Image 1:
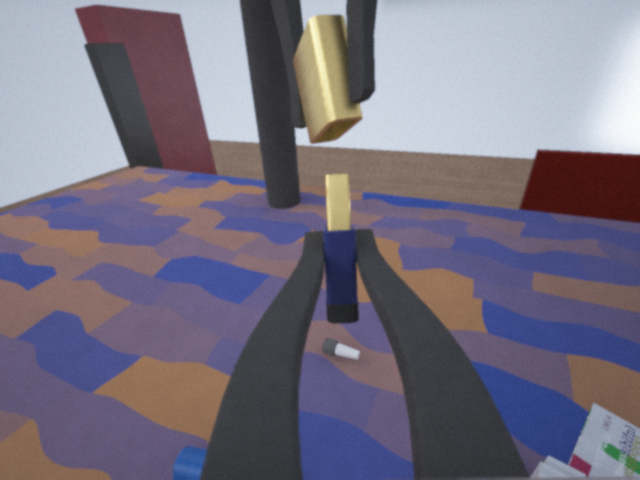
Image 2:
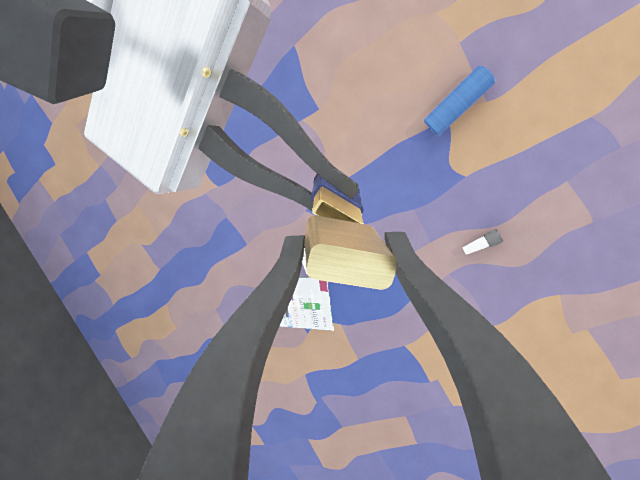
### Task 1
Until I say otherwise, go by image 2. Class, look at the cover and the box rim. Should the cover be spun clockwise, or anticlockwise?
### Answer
clockwise
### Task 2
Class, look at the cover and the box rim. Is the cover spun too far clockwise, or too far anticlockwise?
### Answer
anticlockwise
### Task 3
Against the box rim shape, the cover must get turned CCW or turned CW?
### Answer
CW
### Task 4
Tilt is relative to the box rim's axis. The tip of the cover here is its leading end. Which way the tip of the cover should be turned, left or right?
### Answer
It should be turned to the right.
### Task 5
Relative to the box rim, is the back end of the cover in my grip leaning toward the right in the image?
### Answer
Yes
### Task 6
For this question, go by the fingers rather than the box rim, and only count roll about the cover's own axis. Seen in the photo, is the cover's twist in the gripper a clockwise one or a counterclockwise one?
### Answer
It's a clockwise twist.
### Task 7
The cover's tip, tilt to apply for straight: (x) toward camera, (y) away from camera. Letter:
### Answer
x
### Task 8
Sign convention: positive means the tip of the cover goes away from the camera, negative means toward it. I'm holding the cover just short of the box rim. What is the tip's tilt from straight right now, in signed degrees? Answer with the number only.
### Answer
6
